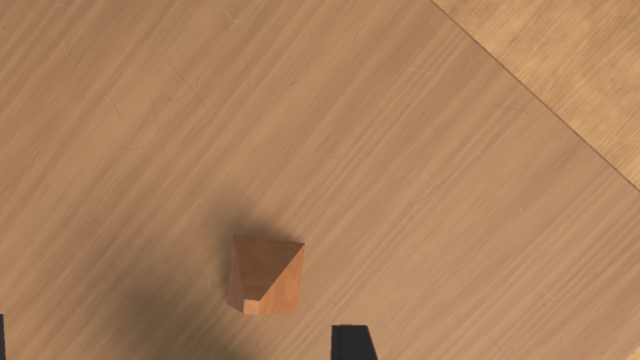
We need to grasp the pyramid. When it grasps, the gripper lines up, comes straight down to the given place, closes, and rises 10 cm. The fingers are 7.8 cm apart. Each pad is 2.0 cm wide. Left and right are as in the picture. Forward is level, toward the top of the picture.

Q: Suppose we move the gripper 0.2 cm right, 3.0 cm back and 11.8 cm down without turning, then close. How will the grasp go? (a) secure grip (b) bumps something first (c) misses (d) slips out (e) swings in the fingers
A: a

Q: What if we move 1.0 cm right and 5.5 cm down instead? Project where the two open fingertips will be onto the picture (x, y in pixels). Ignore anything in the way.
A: [147, 275] and [355, 282]

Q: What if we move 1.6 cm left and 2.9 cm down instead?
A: [29, 303] and [278, 311]
